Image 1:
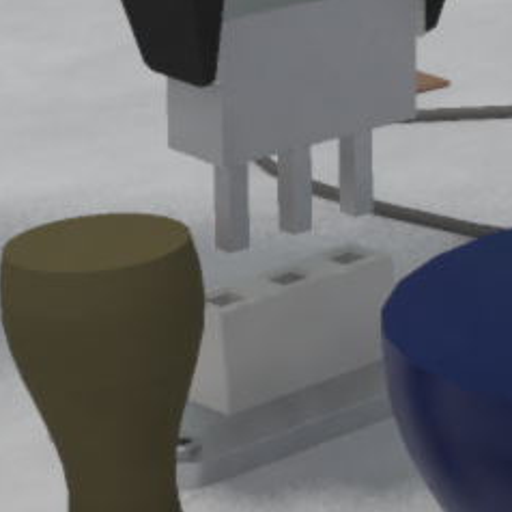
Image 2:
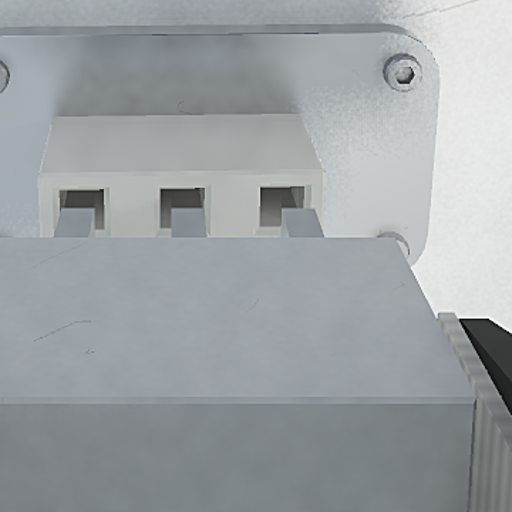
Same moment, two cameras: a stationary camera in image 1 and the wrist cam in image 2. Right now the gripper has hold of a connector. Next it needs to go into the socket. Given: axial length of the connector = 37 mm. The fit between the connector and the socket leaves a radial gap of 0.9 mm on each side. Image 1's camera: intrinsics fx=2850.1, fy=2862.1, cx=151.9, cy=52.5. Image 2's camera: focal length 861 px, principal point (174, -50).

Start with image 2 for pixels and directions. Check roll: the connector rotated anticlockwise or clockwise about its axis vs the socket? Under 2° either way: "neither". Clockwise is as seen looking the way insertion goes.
neither
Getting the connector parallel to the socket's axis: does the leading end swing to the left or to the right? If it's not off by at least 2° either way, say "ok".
ok
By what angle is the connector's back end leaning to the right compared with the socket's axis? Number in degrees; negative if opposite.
-1
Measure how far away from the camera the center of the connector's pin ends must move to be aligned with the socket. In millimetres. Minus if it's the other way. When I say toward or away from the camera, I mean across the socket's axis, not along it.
3.2
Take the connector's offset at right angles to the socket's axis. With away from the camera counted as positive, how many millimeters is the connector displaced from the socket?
-3.2 mm
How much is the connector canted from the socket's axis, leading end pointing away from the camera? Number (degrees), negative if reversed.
4
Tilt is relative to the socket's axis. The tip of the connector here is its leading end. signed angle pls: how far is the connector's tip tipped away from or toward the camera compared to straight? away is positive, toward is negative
+4°
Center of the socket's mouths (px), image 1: (287, 275)
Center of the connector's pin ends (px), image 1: (295, 229)
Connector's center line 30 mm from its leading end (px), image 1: (292, 35)
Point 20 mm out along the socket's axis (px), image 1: (276, 148)
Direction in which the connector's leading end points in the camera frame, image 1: [0.03, 0.96, 0.27]
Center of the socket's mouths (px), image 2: (182, 211)
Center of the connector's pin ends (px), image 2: (188, 223)
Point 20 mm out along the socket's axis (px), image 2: (191, 321)
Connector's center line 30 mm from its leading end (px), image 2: (194, 414)
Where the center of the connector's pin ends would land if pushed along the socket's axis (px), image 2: (184, 187)
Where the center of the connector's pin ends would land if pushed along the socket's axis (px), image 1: (299, 279)
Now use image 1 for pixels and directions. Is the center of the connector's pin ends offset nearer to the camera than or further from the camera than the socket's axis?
Nearer
